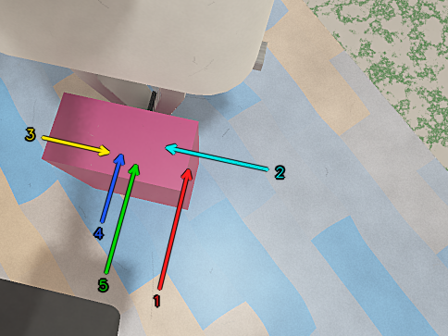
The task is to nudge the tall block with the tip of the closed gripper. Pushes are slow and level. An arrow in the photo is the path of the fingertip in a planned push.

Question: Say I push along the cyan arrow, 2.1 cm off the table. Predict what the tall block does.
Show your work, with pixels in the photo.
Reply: The push goes from [267, 169] to [167, 147].
In the photo, it goes mostly left.
The center of mass is at [136, 161]. Projected to the push's height, it's at [141, 168].
The push's line passes above the center of mass.
Pushing left, above the center of mass, turns it counterclockwise.
Answer: It slides, and turns counterclockwise by about 15° (seen from above).
